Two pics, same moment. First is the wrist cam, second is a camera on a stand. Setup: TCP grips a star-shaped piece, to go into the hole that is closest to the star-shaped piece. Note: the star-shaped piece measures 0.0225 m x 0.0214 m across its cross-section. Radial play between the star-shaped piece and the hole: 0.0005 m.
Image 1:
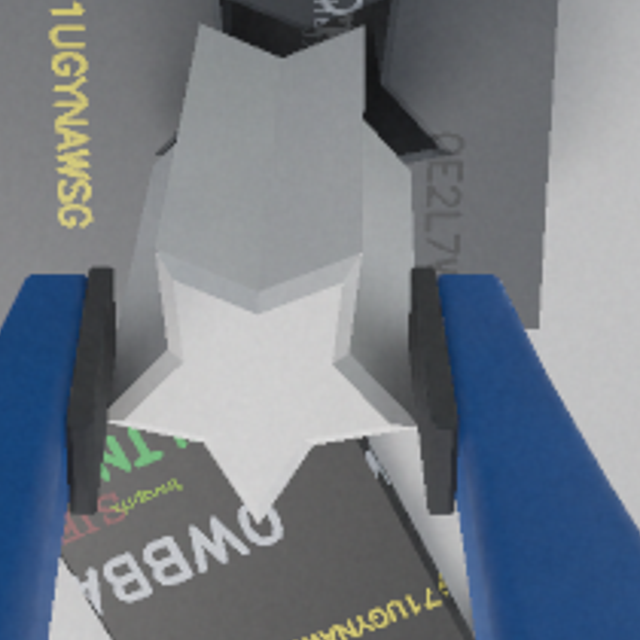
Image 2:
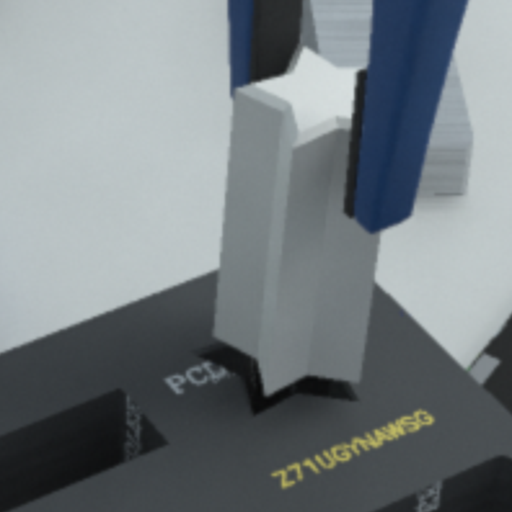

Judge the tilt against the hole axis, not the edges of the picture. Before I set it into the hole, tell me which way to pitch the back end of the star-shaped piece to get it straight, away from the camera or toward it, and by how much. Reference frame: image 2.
Away from the camera by 2°
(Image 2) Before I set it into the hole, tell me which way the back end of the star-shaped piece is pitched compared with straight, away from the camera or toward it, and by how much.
Toward the camera by 2°
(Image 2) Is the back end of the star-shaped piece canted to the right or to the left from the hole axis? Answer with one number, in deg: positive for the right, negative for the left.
1
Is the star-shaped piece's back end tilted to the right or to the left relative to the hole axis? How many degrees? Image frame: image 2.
Right, 1 deg
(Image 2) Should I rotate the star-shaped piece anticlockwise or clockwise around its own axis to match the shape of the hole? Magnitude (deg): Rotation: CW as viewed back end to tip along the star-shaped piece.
0 deg
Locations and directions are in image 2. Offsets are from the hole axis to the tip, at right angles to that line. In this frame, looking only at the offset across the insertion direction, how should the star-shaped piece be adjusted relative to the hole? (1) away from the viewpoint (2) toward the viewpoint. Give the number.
1
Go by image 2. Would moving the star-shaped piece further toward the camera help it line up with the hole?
No
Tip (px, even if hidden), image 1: x=281, y=125
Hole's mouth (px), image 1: x=304, y=108
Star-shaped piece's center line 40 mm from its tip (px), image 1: x=262, y=332
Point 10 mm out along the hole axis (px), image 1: x=306, y=152
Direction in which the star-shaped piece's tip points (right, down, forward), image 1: [0.04, -0.45, 0.89]
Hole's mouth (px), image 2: x=284, y=358
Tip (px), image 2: x=294, y=348
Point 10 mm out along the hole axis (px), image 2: x=288, y=307
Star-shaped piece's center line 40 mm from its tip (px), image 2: x=318, y=137
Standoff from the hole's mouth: 3.4 mm
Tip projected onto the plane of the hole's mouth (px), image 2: x=292, y=366
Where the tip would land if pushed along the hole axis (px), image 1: x=281, y=110
